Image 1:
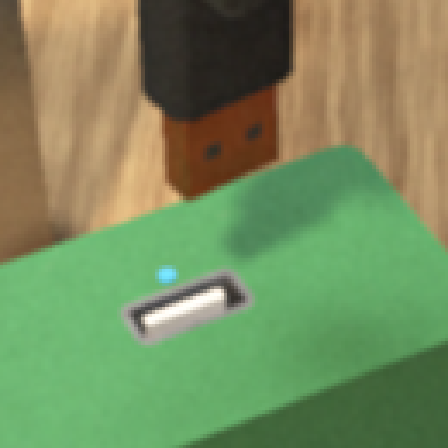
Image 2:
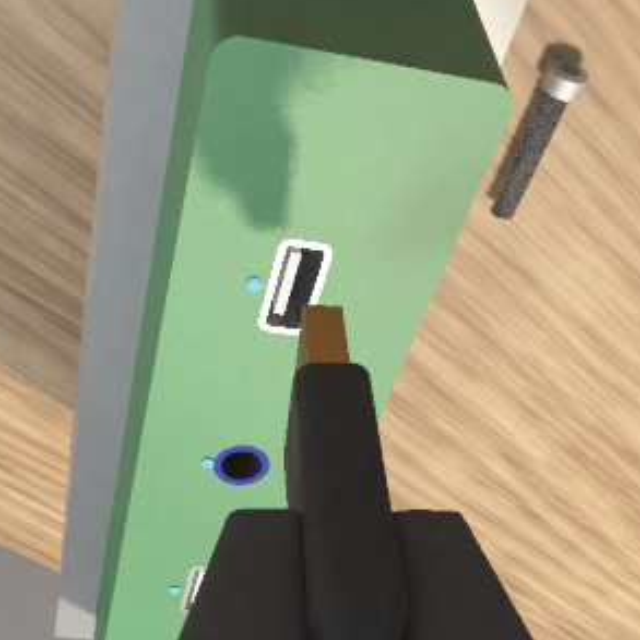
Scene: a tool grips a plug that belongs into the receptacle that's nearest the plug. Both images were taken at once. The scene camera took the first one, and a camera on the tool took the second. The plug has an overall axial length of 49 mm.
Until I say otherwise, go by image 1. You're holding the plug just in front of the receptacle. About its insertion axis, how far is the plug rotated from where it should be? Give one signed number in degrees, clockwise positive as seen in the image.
-9°

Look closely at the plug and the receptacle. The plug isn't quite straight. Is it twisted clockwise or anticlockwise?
anticlockwise

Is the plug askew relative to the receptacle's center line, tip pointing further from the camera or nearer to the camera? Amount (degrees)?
Nearer, 2°

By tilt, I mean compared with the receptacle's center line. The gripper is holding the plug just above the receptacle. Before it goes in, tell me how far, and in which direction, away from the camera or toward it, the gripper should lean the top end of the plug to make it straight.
2 degrees, toward the camera
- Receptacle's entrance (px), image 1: (187, 306)
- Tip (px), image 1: (222, 172)
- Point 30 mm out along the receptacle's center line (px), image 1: (171, 99)
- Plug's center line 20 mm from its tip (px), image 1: (216, 19)
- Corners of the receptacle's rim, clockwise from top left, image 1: (126, 311), (227, 273), (247, 301), (145, 340)
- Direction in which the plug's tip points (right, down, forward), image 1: [0.02, 0.71, 0.70]
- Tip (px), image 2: (316, 347)
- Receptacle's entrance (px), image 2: (294, 289)
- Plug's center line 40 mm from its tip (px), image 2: (347, 619)
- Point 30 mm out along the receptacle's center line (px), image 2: (313, 452)
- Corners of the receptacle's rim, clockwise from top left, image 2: (286, 244), (326, 250), (301, 330), (264, 325)
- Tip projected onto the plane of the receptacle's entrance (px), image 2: (304, 255)
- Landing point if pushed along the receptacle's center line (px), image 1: (229, 291)

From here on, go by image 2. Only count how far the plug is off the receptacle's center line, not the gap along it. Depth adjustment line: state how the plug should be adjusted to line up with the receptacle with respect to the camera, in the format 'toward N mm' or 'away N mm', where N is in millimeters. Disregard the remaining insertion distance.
away 5 mm

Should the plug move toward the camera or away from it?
away

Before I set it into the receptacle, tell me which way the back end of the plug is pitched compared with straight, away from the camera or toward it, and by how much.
Toward the camera by 2°

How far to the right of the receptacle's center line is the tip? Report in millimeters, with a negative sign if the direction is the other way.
2

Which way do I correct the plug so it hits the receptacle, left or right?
left
